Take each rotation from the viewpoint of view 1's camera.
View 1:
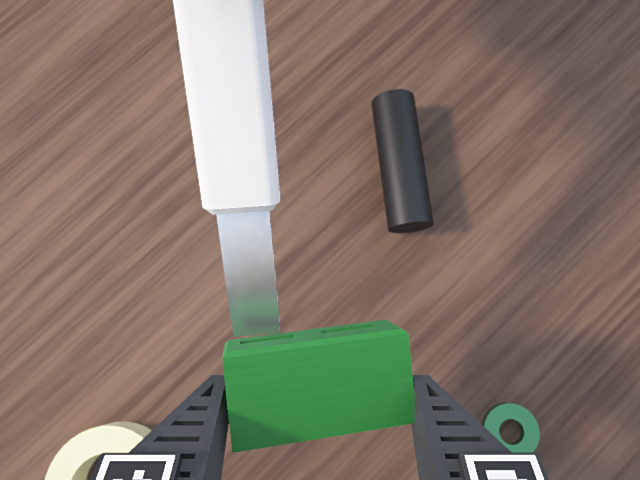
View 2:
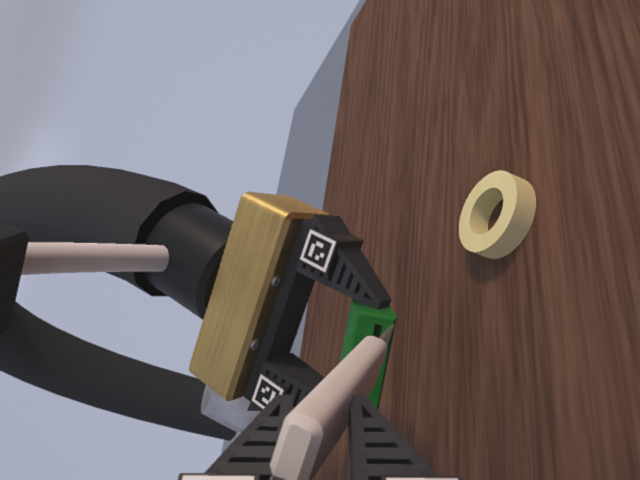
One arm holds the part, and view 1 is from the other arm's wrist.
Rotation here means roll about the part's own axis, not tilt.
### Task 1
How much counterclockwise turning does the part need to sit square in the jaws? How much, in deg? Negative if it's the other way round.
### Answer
+17.7
